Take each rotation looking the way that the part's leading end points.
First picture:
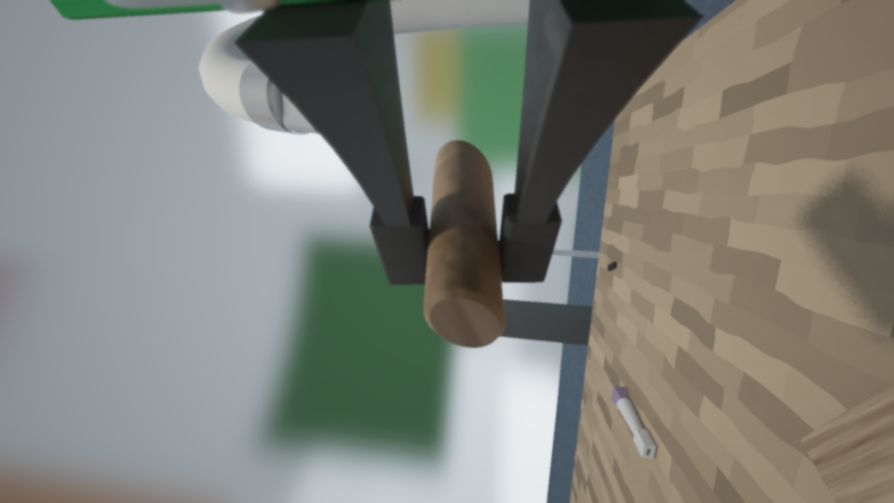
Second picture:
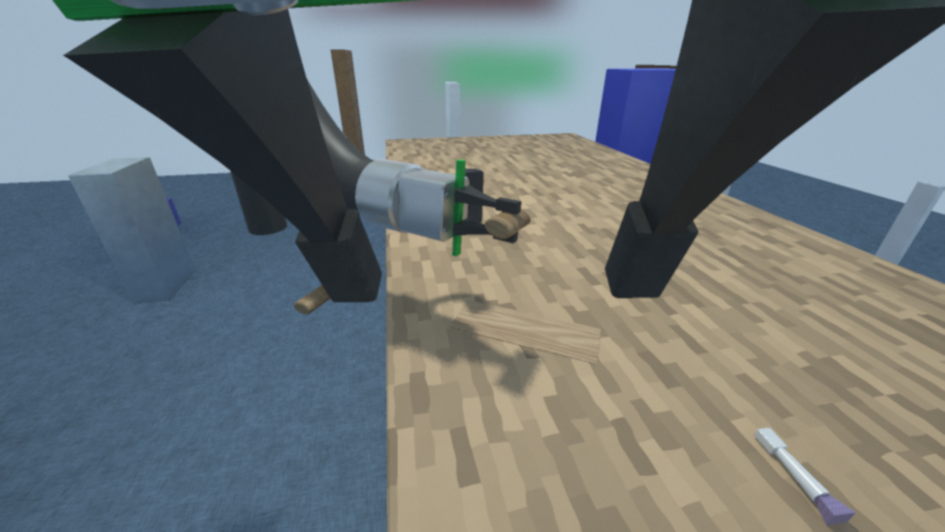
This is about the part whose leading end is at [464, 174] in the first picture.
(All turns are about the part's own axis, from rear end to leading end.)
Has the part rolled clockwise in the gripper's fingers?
No
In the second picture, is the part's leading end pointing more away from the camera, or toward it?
Toward
